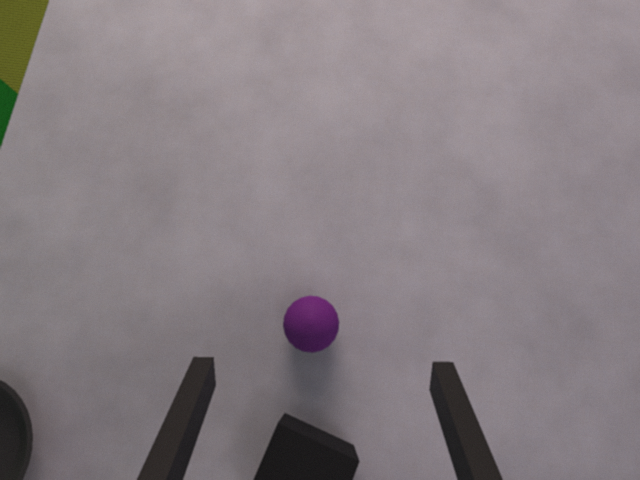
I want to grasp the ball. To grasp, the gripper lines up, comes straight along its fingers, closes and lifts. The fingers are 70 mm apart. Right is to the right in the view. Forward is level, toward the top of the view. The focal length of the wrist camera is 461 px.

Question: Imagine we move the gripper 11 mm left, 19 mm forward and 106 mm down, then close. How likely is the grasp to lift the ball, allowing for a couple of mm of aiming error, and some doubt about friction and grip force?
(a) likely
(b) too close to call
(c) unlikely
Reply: a
